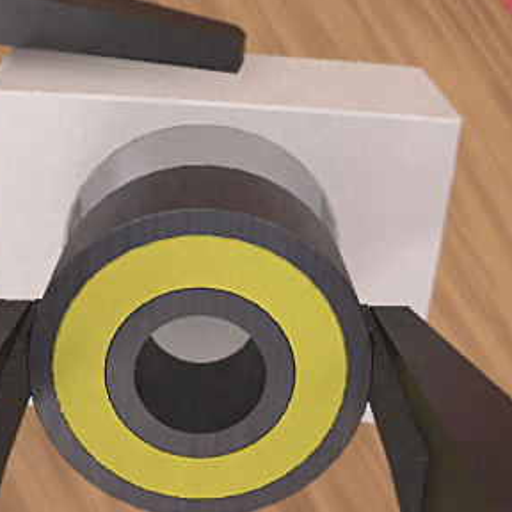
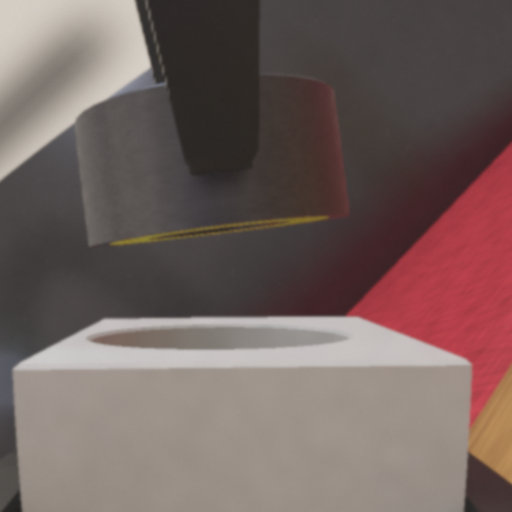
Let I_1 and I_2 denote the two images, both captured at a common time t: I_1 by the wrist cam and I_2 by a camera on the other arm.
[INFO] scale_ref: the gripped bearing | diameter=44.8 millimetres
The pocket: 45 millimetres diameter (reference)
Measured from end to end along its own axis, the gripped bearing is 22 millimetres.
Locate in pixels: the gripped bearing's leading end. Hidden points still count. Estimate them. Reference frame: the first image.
[201, 311]
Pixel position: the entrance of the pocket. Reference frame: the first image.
[201, 256]
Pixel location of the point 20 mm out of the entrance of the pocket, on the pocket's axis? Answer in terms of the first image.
[201, 316]
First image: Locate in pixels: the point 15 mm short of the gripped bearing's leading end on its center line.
[200, 353]
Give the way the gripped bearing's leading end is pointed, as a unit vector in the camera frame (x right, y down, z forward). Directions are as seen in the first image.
[0.01, -0.30, 0.95]
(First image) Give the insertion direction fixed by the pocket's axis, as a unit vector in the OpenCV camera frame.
[0.00, -0.41, 0.91]
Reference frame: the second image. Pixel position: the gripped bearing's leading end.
[219, 230]
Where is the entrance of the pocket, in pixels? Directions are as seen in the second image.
[219, 334]
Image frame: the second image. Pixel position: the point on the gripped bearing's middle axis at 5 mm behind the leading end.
[215, 201]
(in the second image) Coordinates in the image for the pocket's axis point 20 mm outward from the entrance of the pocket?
[218, 219]
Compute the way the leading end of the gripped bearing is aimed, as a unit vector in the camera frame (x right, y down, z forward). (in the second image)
[0.12, 0.98, 0.16]
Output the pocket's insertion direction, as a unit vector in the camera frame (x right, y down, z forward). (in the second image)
[0.01, 0.99, 0.15]
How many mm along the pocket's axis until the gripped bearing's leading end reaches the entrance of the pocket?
18.1 mm
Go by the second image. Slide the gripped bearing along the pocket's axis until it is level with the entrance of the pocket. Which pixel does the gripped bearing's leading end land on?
[220, 334]
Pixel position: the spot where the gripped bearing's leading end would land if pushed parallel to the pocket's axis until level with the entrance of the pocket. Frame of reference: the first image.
[201, 257]
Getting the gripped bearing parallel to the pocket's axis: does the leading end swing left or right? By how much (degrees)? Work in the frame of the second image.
7° left
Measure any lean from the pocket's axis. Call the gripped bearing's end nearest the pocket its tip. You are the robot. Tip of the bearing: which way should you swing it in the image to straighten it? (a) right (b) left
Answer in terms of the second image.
b
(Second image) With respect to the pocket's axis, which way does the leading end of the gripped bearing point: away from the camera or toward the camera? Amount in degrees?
1° away
